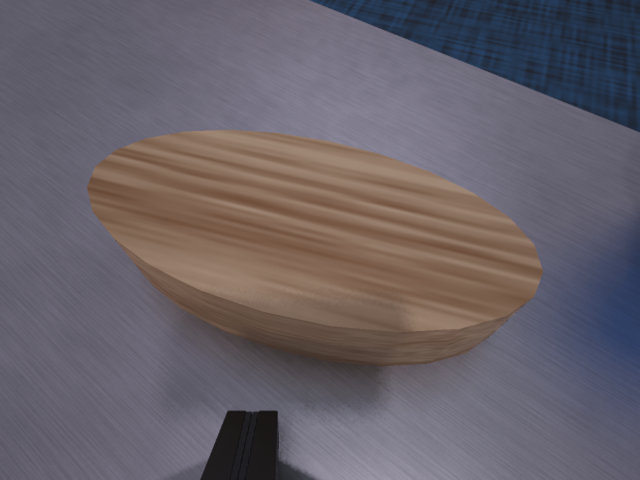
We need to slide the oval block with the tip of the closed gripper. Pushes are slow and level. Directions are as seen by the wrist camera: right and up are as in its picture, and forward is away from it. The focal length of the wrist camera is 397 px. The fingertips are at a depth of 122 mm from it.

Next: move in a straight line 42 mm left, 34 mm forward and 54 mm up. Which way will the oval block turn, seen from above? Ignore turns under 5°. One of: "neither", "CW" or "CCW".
CW

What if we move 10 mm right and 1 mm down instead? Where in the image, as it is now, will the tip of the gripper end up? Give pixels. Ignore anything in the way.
(287, 428)
